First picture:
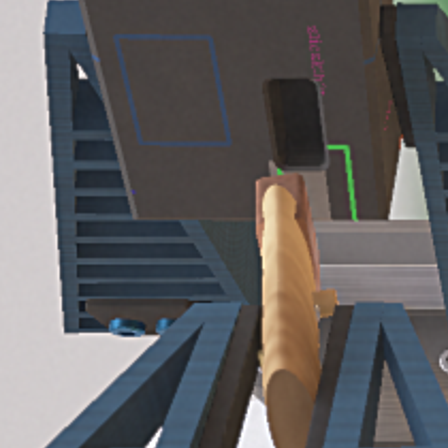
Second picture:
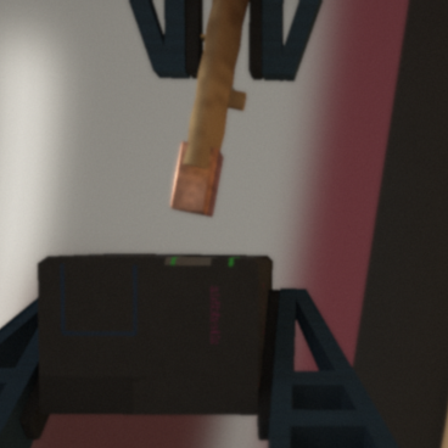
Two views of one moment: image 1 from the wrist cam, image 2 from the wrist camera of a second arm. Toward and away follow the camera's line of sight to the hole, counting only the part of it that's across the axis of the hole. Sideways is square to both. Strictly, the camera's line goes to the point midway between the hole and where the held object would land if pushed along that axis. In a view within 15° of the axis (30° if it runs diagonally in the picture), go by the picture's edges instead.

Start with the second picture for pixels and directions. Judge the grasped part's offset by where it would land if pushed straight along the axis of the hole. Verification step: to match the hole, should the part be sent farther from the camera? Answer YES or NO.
YES
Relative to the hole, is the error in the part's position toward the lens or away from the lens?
Toward the lens
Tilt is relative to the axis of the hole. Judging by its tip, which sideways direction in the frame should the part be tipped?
Right
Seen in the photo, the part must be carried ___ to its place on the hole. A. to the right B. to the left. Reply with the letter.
A
